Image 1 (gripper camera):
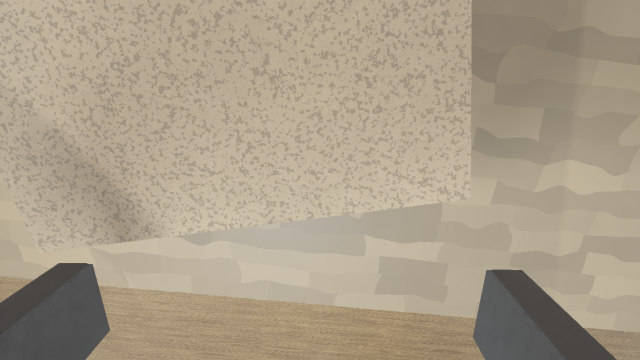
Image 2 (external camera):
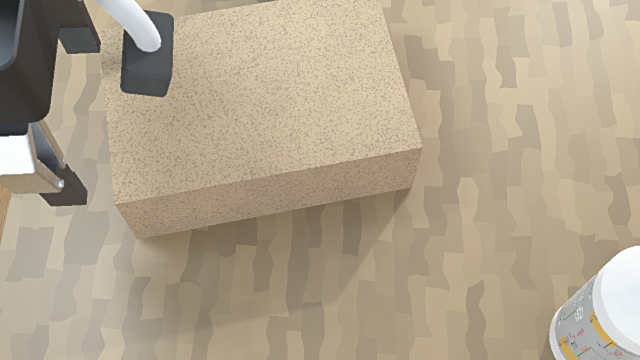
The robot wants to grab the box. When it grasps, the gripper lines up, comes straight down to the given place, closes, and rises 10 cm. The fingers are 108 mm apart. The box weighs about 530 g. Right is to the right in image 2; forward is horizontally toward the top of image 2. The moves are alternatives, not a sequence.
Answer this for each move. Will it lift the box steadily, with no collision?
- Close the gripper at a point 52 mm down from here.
No
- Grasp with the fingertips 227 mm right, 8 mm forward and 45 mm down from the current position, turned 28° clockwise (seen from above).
No
